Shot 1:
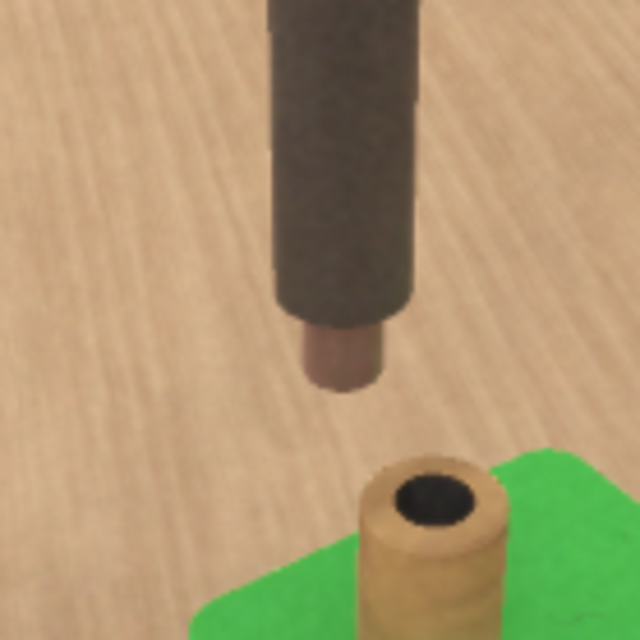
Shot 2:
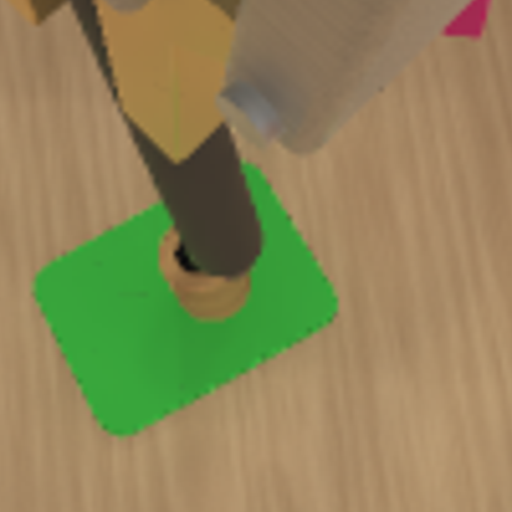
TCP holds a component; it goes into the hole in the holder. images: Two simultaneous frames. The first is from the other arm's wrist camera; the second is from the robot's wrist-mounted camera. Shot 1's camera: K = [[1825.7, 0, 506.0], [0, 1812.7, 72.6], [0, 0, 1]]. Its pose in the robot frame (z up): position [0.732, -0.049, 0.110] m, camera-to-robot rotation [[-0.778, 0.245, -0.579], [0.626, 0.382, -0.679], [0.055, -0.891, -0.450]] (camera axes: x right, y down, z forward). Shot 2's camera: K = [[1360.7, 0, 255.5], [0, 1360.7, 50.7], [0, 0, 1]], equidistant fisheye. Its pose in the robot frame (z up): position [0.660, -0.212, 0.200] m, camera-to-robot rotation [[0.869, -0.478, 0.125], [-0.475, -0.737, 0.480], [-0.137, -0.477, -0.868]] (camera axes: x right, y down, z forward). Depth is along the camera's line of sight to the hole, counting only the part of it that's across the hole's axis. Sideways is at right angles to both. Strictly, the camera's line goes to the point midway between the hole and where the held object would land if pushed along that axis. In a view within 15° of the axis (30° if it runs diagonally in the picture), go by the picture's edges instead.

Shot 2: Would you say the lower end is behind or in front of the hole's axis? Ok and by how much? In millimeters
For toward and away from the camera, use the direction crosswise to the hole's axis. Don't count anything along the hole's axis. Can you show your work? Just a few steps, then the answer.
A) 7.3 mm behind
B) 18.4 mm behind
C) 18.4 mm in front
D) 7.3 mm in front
Shot 2: lower end at (232, 260), hole at (196, 253)
Shot 1: lower end at (343, 368), hole at (434, 500)
Let g be the gap along the axis, d the offset away from shot 2's camera, and s the offset to the right in shot 2
s ≈ 4.1 mm
In shot 2 it looks -3.1 mm out along the axis: 0.39 g + 0.92 d - 0.02 s = -3.1
In shot 1 it looks 9.6 mm out along the axis: 0.76 g - 0.53 d - 0.37 s = 9.6
Solving: g = 9.5 mm, d = -7.3 mm
So: D
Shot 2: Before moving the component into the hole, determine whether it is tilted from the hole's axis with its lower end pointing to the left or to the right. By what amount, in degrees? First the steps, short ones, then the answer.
Lower end at (232, 260)
30 mm back along its center line: (196, 170)
If it were straight, that would be at (193, 173)
The difference has a component of 4.7 px to the right
At about 8.55 px/mm, that's 4.7 / 8.55 = 0.5 mm
Its top leans asin(0.5 / 30) = 1° that way, so its lower end points to the left
So: Left, 1 deg
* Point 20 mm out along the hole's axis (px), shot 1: (445, 285)
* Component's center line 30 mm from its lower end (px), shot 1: (344, 20)
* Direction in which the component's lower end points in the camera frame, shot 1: [-0.04, 0.88, 0.46]
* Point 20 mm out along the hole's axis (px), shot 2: (170, 201)
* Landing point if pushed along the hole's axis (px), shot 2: (242, 282)
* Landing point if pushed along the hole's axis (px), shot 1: (341, 466)
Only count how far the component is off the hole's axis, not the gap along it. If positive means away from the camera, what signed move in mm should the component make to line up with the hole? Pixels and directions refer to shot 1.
-3.9 mm
